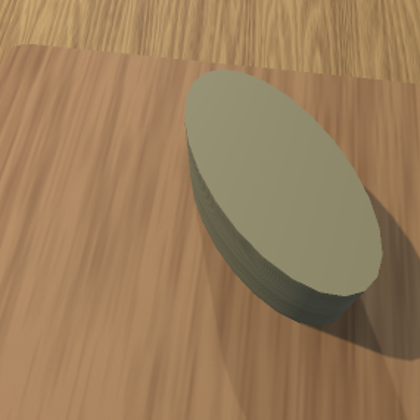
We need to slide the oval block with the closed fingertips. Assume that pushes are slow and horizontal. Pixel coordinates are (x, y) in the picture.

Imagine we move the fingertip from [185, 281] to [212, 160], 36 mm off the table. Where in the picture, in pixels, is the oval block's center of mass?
[270, 197]

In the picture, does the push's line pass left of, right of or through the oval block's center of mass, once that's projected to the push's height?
Left of it

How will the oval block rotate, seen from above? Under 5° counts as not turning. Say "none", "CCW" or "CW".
CW
